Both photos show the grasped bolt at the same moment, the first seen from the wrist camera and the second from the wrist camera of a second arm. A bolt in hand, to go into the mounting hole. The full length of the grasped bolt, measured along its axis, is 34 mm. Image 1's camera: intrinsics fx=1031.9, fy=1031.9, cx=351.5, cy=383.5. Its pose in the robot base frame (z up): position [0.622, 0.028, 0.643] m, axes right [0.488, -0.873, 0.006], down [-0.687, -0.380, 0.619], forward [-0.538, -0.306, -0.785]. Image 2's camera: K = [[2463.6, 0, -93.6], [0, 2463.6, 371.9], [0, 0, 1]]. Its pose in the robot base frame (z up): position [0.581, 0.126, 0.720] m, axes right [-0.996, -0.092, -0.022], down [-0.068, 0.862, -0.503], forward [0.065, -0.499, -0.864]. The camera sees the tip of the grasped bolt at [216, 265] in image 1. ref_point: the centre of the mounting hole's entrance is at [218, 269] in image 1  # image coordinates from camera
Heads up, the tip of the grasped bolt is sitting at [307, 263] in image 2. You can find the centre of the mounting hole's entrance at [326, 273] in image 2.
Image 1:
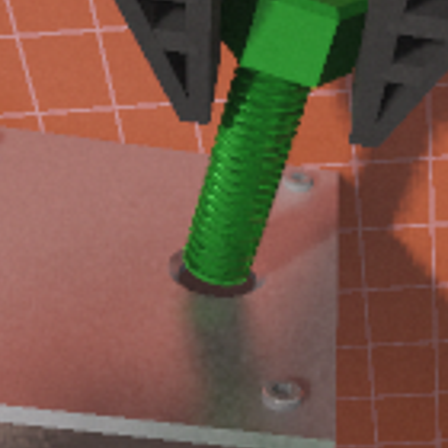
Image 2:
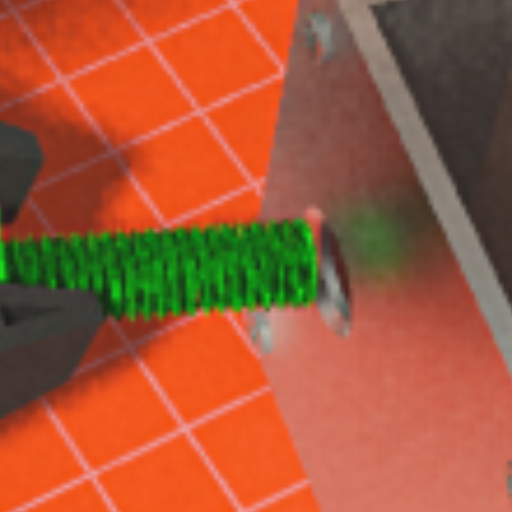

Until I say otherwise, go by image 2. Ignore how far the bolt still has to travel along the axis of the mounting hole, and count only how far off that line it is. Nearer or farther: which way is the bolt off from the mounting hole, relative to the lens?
Nearer
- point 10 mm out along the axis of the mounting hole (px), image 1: [224, 192]
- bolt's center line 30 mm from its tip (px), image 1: [292, 16]
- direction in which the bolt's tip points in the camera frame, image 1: [-0.32, 0.72, 0.62]
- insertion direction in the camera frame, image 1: [-0.15, 0.78, 0.61]
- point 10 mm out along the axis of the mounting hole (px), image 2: [216, 300]
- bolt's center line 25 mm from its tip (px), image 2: [15, 282]
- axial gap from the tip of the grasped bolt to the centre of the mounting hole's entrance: 2 mm
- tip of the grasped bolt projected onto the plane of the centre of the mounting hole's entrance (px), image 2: [331, 257]
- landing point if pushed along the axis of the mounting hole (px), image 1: [214, 281]
